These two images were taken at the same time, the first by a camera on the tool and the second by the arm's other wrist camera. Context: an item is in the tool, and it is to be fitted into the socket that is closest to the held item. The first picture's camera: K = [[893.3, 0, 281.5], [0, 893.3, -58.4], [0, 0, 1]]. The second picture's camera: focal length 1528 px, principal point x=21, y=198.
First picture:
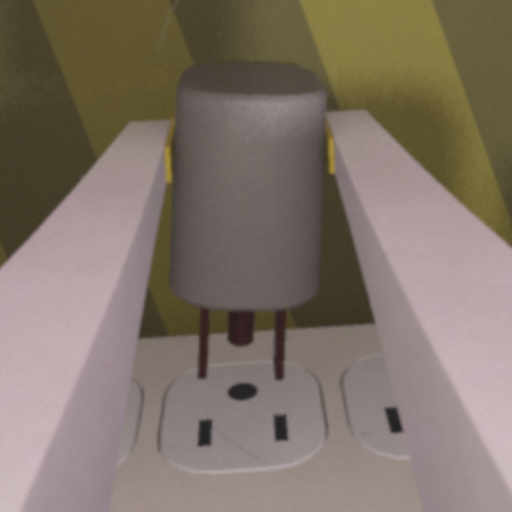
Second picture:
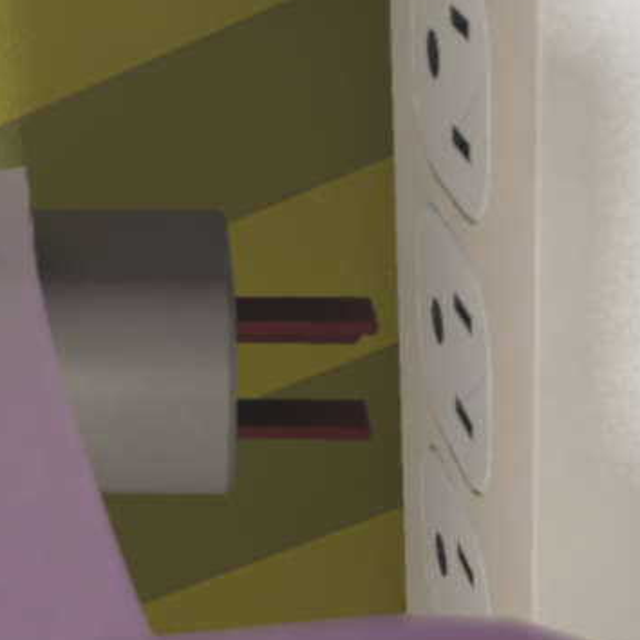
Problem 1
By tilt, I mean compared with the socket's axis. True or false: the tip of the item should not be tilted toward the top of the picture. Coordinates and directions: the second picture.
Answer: False
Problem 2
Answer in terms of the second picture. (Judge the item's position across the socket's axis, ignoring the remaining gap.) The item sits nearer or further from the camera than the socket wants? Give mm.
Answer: Further, 1.2 mm.
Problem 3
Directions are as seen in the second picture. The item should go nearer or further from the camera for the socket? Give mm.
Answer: Nearer, 1.2 mm.
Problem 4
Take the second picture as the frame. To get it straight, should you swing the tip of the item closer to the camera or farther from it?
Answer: farther
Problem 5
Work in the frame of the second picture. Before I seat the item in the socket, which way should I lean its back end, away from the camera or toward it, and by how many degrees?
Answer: Toward the camera, by 2 degrees.
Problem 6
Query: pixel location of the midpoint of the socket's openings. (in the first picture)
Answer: x=242, y=411
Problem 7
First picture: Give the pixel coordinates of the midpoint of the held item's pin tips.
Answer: x=240, y=357
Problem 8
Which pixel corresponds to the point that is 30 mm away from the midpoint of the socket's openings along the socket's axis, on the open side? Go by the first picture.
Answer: x=235, y=244
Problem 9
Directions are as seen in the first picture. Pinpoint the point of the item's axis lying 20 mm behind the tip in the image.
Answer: x=244, y=242
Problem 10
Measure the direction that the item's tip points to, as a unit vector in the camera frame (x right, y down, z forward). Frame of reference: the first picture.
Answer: [-0.04, 1.00, 0.00]
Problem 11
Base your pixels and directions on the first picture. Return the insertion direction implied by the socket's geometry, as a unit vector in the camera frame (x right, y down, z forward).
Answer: [0.04, 1.00, 0.09]
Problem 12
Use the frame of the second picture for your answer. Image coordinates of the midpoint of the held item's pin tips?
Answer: x=366, y=346
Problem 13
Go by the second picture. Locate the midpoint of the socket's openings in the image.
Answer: x=450, y=344
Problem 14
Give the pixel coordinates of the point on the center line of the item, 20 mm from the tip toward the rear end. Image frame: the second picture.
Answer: x=186, y=345
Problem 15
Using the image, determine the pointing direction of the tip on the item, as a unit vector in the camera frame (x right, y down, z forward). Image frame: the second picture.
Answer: [1.00, 0.00, -0.09]
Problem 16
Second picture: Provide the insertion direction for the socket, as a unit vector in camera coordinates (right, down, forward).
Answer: [0.99, -0.11, -0.04]
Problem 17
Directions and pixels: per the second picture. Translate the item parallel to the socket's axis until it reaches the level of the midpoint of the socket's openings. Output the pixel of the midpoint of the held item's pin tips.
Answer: x=447, y=338
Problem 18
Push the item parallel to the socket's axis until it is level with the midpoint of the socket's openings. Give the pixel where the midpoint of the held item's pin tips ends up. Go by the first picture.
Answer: x=242, y=406
